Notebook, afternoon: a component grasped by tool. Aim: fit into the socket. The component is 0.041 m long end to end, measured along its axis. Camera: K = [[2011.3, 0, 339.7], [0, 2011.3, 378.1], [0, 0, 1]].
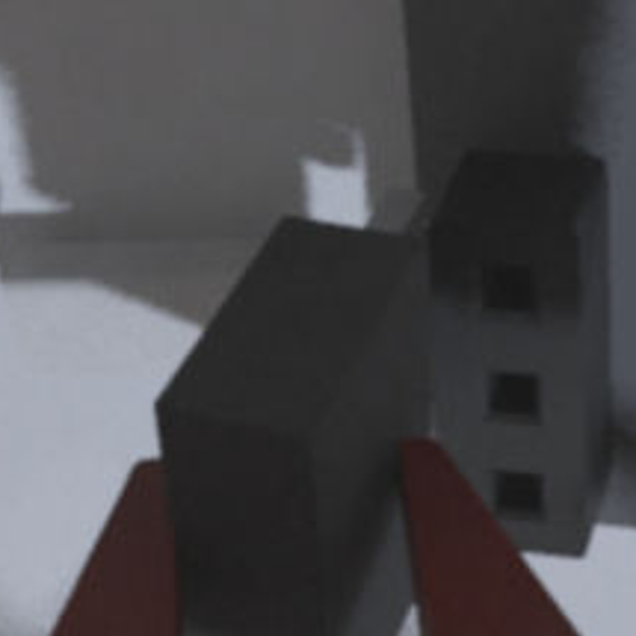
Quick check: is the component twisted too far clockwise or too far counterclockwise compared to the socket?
clockwise
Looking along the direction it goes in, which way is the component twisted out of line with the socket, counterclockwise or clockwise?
It's twisted 4° clockwise out of line.
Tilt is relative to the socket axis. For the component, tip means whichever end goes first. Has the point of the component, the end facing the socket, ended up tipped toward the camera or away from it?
Toward the camera
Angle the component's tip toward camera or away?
away
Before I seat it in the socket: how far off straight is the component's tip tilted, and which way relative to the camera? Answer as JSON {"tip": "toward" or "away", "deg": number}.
{"tip": "toward", "deg": 4}
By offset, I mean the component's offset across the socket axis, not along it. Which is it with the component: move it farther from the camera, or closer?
Move it farther from the camera, 5.4 mm.
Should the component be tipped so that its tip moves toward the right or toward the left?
Its tip should move toward the left.
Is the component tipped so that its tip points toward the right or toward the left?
Its tip points toward the right.
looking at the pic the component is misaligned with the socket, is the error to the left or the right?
to the left
